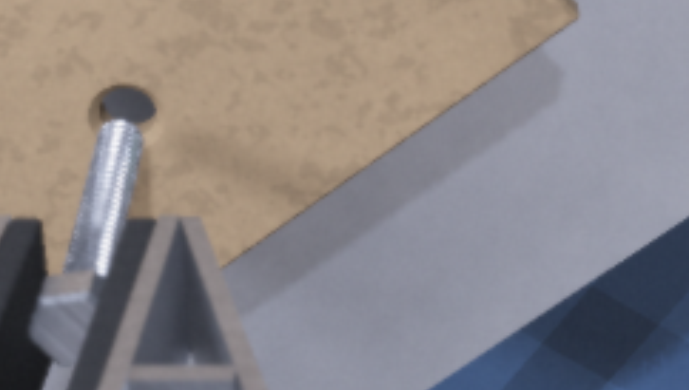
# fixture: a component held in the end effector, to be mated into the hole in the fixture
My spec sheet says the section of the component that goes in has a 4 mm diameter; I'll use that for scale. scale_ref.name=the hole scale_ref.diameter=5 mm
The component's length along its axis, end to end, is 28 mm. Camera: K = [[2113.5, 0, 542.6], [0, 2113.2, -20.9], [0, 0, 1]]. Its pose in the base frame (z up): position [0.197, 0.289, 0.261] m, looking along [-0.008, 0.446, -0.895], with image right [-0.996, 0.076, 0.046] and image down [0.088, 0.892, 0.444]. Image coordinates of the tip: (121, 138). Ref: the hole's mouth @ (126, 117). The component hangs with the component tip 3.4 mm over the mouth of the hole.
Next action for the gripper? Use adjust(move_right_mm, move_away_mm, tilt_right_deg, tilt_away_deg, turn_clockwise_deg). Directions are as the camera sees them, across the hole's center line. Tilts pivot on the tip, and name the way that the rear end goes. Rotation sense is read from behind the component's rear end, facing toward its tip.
adjust(0.0, -0.1, 0, 0, 0)
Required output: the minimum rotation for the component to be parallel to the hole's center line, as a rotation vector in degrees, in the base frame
[0, 0, 0]
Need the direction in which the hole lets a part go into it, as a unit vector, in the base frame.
[0.00, 0.00, -1.00]
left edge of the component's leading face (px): (98, 133)
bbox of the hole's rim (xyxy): [97, 92, 155, 142]
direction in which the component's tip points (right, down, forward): [-0.05, -0.45, 0.89]
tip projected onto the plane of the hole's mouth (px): (126, 118)
